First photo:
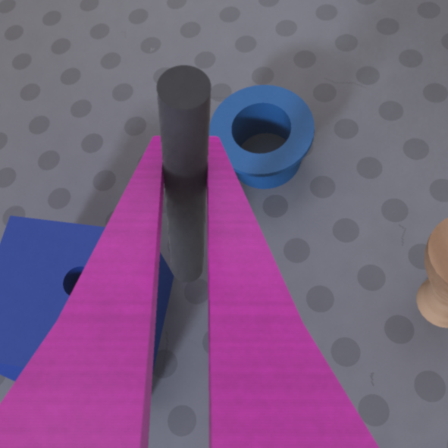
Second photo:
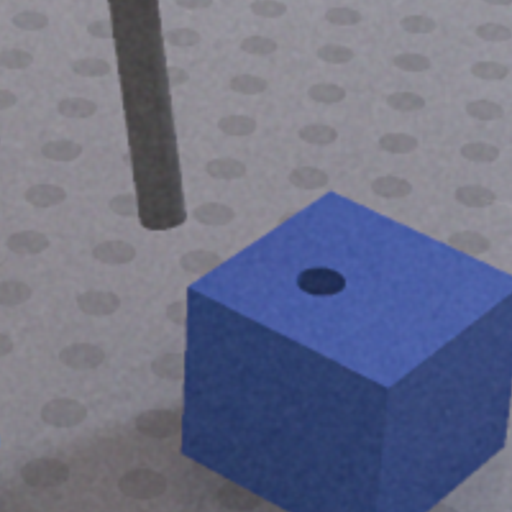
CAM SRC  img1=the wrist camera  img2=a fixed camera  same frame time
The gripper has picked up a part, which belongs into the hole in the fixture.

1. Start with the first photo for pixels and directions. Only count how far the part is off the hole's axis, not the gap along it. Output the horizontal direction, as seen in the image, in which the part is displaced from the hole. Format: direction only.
right

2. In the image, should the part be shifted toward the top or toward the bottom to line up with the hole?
Toward the bottom

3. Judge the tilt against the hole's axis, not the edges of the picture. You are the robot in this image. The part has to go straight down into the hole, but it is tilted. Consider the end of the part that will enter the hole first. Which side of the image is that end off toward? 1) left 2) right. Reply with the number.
1

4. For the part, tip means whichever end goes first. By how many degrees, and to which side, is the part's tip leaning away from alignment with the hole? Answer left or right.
10 degrees, left
